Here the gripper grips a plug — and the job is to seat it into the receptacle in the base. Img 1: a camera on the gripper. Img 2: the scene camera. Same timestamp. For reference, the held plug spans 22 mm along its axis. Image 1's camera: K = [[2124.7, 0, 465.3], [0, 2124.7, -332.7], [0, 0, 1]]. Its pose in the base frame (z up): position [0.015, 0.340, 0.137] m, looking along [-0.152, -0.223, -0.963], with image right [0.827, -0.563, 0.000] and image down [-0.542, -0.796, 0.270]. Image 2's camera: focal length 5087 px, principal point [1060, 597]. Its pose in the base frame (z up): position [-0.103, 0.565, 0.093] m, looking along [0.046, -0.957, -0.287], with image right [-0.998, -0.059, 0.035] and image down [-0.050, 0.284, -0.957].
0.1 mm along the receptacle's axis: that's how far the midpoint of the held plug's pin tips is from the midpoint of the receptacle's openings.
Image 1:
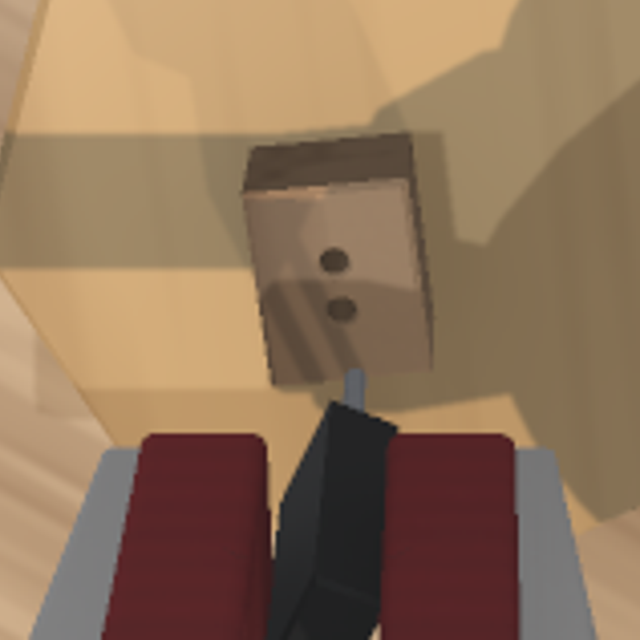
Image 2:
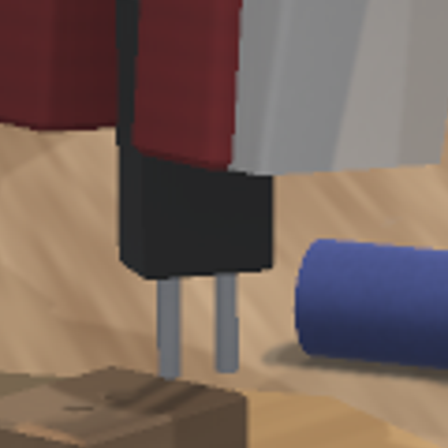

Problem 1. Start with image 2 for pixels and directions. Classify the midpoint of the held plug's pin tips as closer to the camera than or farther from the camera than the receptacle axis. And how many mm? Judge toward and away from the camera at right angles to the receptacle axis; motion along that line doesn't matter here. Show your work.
Image 2: tip at [198, 372], receptacle at [99, 400]
Image 1: tip at [344, 399], receptacle at [337, 287]
Let g be the gap along the axis, d the offset away from image 2's camera, and s the offset to the right in image 2
s ≈ 5.7 mm
In image 2 it looks 1.6 mm out along the axis: 0.97 g + 0.25 d = 1.6
In image 1 it looks 1.2 mm across the axis (right is positive): 0.81 d - 0.59 s = 1.2
Solving: g = 0.2 mm, d = 5.6 mm
So: farther, 5.6 mm
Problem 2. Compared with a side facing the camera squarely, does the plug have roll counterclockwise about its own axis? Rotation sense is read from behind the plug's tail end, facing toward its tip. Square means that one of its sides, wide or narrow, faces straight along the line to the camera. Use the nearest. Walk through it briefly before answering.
Across its tip, its midline runs from [159, 376] to [237, 369]
Square to the camera, that would run from [157, 373] to [239, 372]
So it's rolled about 19° counterclockwise
So: yes
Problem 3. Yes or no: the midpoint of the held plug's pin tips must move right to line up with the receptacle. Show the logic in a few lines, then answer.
Tip at [198, 372], receptacle at [99, 400]
Gap along the axis ≈ 0.1 mm
Pushed straight in, it lands at [198, 375]
Its miss has a component of 99.8 px right
Scale that way ≈ 17.4 px/mm
Offset = 99.8 / 17.4 = 5.7 mm
So: no
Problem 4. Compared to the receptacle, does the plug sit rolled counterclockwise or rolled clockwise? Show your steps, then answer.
Across its tip, its midline runs from [159, 376] to [237, 369]
Matched to the receptacle, that would run from [171, 380] to [225, 365]
So it's rolled about 30° clockwise
So: clockwise
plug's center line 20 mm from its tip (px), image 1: [325, 616]
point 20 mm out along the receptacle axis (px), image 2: [92, 58]
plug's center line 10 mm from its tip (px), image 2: [196, 206]
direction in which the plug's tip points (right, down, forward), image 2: [-0.03, 0.96, 0.29]
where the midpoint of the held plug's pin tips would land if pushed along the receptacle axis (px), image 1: [345, 397]
